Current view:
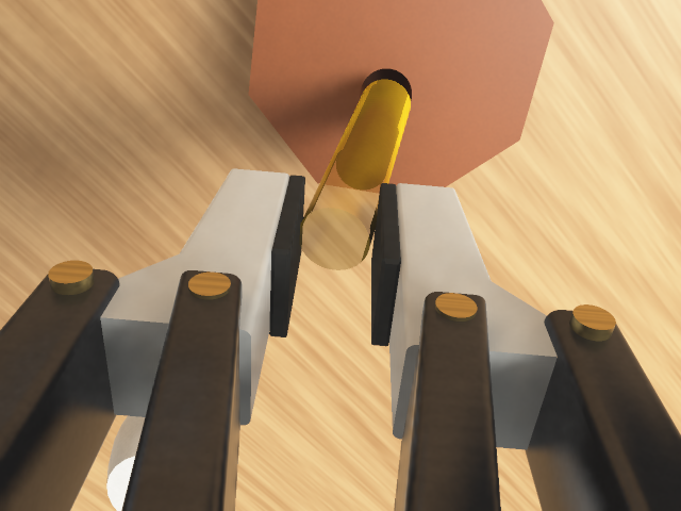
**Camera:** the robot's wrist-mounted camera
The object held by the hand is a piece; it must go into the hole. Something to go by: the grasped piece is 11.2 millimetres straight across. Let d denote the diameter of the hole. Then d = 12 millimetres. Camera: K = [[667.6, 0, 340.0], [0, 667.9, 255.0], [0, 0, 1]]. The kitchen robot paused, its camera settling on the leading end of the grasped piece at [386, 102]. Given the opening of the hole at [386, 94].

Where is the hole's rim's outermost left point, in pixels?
[360, 94]
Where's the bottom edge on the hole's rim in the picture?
[385, 120]
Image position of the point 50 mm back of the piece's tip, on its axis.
[343, 214]
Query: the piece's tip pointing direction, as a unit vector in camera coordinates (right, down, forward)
[0.19, -0.55, 0.81]
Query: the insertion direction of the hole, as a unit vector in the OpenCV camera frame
[0.03, -0.45, 0.89]
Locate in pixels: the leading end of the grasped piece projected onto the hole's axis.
[386, 101]
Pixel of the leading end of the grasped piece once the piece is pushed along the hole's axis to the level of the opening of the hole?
[385, 95]
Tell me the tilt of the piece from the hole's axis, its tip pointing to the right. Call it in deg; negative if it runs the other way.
9
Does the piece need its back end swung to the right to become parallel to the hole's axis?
Yes
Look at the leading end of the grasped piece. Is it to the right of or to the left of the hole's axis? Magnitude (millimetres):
0 mm
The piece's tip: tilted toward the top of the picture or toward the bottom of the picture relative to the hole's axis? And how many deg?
Up, 7°
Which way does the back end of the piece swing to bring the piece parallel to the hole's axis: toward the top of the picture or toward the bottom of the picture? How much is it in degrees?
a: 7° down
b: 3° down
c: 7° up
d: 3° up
c
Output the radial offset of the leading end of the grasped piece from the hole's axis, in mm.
0 mm
